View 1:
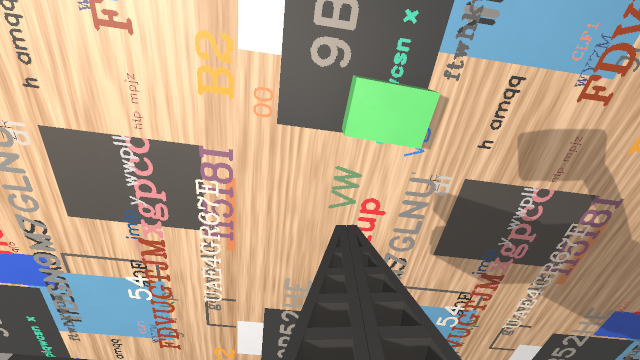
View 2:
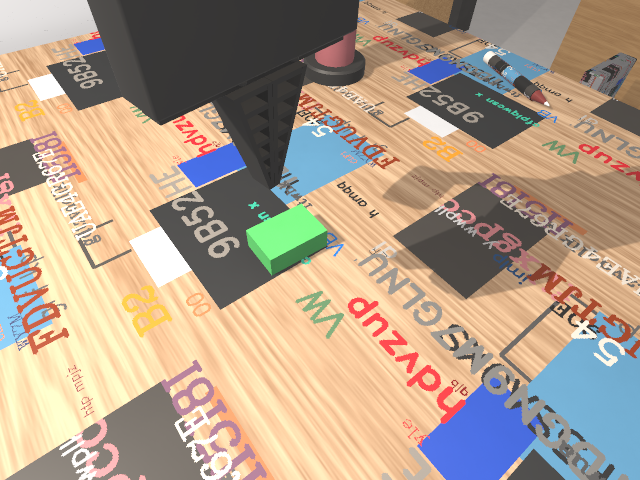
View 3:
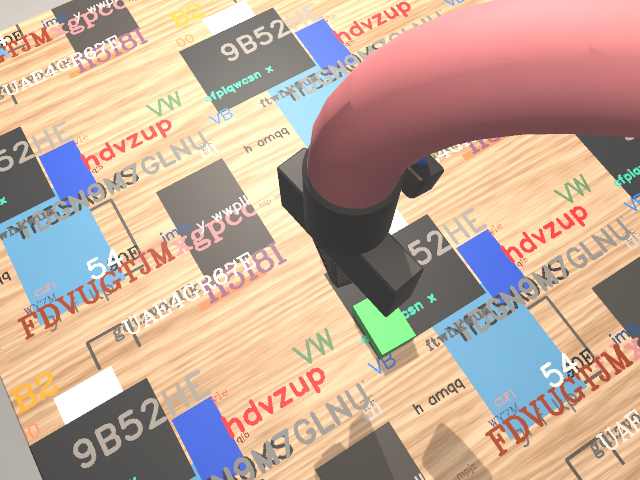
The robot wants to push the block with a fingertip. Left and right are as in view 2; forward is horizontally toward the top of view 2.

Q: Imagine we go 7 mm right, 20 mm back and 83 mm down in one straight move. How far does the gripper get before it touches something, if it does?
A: All the way
